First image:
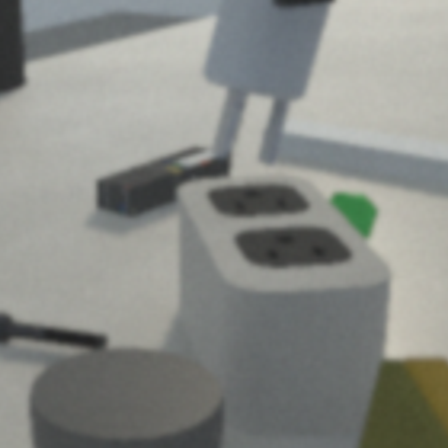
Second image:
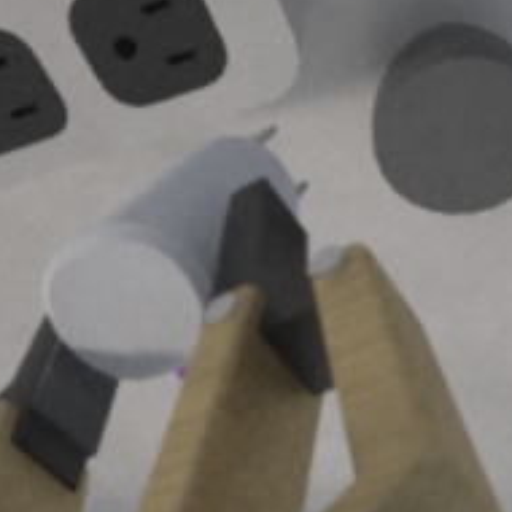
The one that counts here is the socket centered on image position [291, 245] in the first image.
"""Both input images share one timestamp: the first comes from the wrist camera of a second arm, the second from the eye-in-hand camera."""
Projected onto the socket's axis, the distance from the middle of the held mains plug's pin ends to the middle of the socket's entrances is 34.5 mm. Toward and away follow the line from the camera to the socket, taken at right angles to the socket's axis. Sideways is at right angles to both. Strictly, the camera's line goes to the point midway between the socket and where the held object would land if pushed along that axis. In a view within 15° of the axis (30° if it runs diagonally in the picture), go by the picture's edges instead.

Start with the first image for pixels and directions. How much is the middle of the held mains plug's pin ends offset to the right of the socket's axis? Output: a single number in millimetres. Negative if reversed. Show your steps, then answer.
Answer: Tip at (233,156), socket at (291,245)
Gap along the axis ≈ 34.5 mm
Pushed straight in, it lands at (231,279)
Its miss has a component of 58.8 px left
Scale that way ≈ 3.78 px/mm
Offset = 58.8 / 3.78 = 15.6 mm
Answer: -15.6

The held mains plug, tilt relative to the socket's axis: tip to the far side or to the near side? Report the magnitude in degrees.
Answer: Near side, 10 degrees

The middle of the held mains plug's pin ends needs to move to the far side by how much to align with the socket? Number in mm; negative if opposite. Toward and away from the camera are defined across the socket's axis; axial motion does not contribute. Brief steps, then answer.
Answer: The first image: tip at (233,156), socket at (291,245)
The second image: tip at (258,171), socket at (148,40)
Let g be the gap along the axis, d the offset away from the first image's camera, and s the offset to the right in the first image
s ≈ -15.6 mm
In the first image it looks 22.7 mm out along the axis: 0.93 g + 0.36 d + 0.01 s = 22.7
In the second image it looks 30.0 mm across the axis (right is positive): -0.8 d - 0.6 s = 30.0
Solving: g = 34.6 mm, d = -25.8 mm
Answer: 25.8

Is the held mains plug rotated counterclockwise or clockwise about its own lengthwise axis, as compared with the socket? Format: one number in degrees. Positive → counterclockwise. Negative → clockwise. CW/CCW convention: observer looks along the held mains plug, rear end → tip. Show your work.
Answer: Across its tip, its midline runs from (207,151) to (258,160)
Matched to the socket, that would run from (206,150) to (260,161)
So it's rolled about 10° counterclockwise
Answer: 10

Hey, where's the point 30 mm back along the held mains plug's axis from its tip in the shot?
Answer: (265,38)

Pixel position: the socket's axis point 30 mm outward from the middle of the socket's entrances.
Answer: (295,144)

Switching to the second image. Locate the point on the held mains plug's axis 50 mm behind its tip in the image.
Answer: (159,274)

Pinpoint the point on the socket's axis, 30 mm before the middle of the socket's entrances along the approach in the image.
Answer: (119,103)

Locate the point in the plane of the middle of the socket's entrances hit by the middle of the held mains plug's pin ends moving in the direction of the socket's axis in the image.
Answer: (273,93)
